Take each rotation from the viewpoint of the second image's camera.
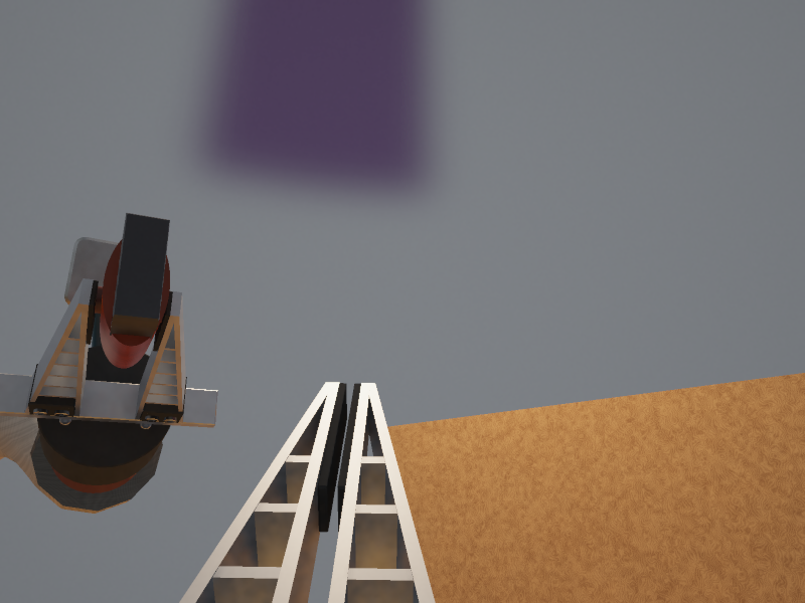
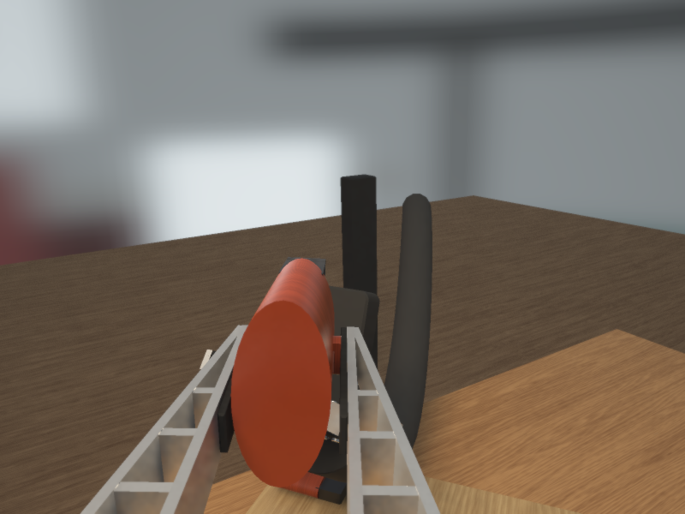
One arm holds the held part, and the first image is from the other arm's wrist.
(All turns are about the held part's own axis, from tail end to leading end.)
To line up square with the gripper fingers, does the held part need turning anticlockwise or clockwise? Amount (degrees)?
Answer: Anticlockwise, 2°
